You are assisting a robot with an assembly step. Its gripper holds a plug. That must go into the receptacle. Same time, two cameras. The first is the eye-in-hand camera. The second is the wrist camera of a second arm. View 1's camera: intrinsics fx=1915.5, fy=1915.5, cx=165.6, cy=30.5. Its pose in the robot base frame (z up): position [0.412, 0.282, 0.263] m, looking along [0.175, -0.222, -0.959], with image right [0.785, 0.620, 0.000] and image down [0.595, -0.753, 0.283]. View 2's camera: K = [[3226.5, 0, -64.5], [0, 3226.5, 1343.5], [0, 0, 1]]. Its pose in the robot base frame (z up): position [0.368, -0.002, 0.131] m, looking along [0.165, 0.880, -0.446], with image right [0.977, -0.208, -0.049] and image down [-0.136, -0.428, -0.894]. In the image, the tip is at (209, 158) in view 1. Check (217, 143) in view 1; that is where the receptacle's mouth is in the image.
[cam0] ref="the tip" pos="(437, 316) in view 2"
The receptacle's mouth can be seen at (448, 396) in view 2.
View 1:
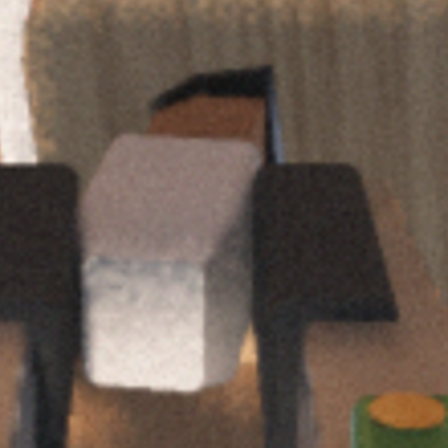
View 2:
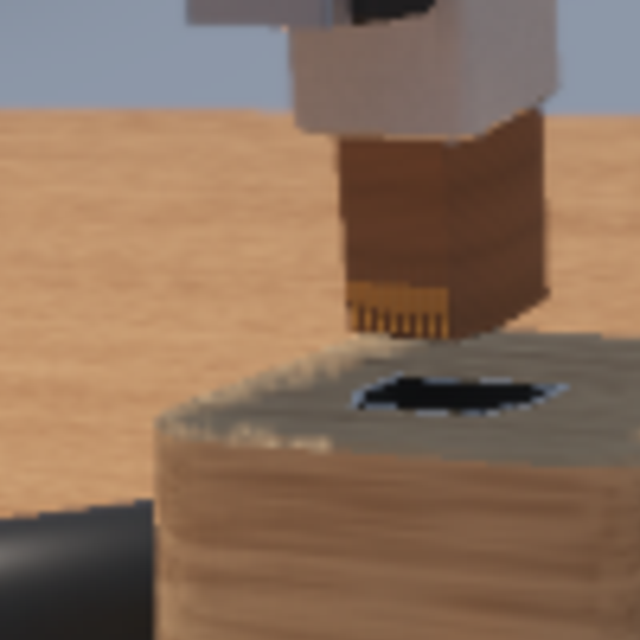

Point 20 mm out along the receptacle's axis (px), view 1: (223, 219)
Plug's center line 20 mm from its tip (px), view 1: (176, 241)
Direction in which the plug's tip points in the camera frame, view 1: [0.16, -0.29, 0.94]
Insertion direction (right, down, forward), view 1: [0.00, -0.28, 0.96]
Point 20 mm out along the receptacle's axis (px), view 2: (454, 114)
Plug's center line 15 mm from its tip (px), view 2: (426, 109)
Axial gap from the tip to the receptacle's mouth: 5.9 mm
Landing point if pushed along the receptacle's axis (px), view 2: (436, 397)
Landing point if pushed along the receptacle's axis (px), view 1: (208, 138)
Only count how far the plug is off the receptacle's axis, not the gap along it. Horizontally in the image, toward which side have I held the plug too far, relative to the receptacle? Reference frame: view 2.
The left.
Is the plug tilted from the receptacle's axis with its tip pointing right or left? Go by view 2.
Right
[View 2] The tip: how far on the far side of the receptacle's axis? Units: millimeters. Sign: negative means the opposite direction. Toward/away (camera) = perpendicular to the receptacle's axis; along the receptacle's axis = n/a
-0.5
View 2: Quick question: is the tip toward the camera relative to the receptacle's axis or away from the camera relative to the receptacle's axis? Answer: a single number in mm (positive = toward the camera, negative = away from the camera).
+0.5
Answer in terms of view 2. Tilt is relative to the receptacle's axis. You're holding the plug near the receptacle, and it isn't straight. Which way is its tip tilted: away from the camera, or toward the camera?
away
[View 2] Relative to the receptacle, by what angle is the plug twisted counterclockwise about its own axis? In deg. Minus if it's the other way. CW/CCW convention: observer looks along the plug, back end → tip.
-7.1
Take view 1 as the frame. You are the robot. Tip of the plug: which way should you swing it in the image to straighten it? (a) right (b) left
b
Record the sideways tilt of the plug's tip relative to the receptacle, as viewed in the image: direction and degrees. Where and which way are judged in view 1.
Right, 9.5°
